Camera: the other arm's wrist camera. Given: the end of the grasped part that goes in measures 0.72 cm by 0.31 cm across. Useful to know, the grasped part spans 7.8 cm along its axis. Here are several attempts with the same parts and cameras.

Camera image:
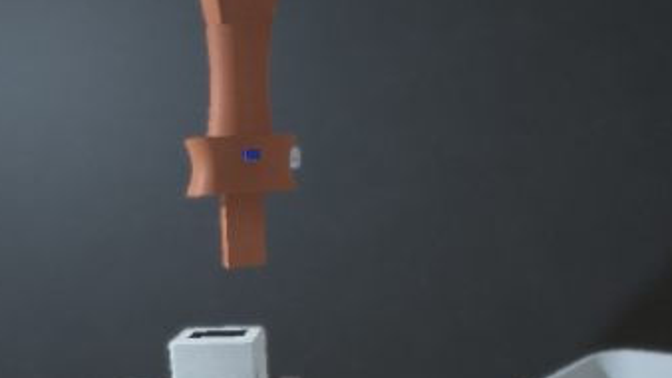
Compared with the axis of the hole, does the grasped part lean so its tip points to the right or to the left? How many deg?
0 deg
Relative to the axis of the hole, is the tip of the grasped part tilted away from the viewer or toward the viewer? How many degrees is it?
Away, 1 deg
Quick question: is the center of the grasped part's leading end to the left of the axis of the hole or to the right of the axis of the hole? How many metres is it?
Right, 0.0050 m
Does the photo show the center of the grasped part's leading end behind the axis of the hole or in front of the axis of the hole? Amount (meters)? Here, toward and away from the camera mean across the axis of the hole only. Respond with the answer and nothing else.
Behind, 0.0261 m
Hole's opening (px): [218, 333]
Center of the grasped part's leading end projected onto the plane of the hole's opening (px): [246, 301]

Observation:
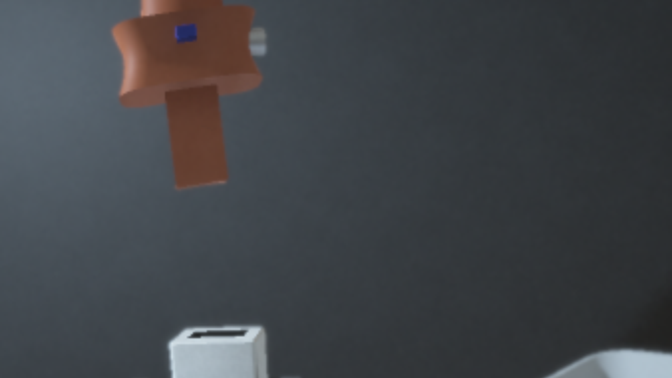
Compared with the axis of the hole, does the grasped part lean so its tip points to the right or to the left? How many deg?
Right, 6 deg
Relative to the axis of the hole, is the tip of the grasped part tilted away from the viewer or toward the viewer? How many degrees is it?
Toward, 4 deg
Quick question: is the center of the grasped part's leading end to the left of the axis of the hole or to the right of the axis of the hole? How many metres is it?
Left, 0.0012 m
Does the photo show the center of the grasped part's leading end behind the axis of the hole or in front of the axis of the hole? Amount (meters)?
In front, 0.0032 m
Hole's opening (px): [218, 333]
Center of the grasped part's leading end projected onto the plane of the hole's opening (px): [210, 339]

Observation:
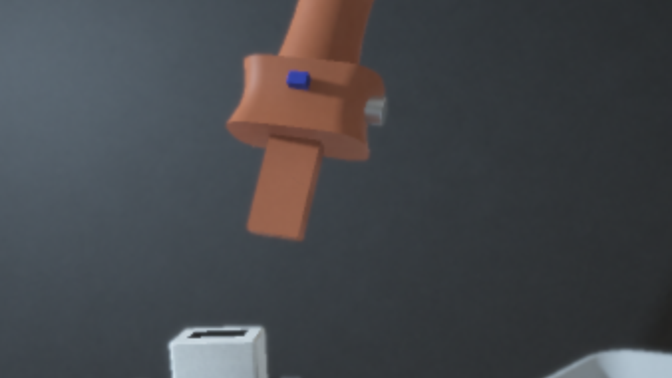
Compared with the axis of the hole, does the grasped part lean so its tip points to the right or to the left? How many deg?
Left, 15 deg
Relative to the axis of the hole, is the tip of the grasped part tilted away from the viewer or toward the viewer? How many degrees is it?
Toward, 12 deg
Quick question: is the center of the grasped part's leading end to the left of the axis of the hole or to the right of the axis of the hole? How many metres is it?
Right, 0.0086 m
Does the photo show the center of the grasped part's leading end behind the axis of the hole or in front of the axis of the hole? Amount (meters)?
In front, 0.0067 m
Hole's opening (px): [218, 333]
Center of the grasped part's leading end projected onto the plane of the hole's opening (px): [278, 340]

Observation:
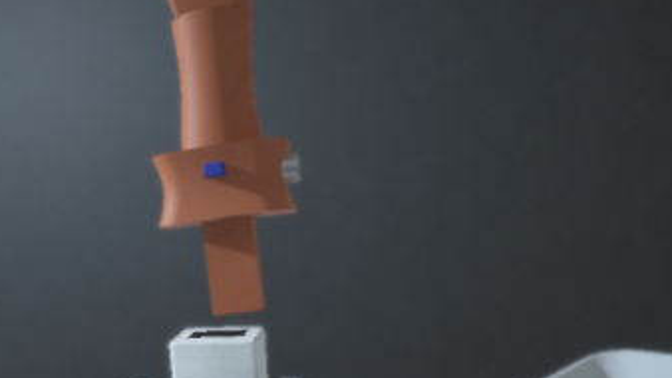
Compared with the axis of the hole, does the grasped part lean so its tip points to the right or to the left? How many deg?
Right, 4 deg
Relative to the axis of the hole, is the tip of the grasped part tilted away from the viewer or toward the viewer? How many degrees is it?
Toward, 6 deg
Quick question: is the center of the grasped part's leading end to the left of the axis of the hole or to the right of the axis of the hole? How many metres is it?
Right, 0.0033 m
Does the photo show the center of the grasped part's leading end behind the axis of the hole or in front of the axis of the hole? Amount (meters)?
In front, 0.0008 m
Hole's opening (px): [218, 333]
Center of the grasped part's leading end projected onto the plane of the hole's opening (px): [240, 333]

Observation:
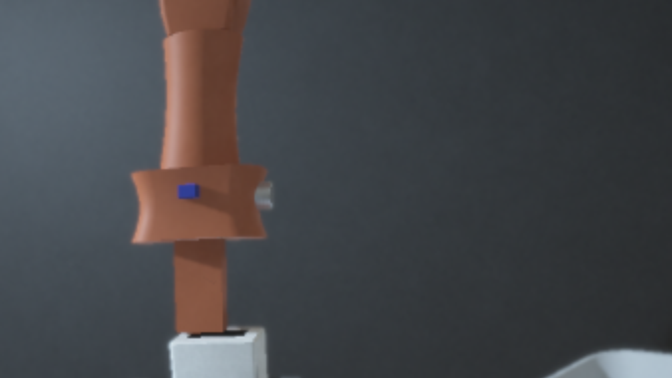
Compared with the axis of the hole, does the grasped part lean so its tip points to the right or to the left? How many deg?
Left, 2 deg
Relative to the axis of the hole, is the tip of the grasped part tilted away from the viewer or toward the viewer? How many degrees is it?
Toward, 6 deg
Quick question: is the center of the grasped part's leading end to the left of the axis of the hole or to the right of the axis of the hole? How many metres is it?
Left, 0.0024 m
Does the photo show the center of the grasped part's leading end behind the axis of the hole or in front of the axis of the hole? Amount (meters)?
Behind, 0.0009 m
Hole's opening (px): [218, 333]
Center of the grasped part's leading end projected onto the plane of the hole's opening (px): [202, 333]
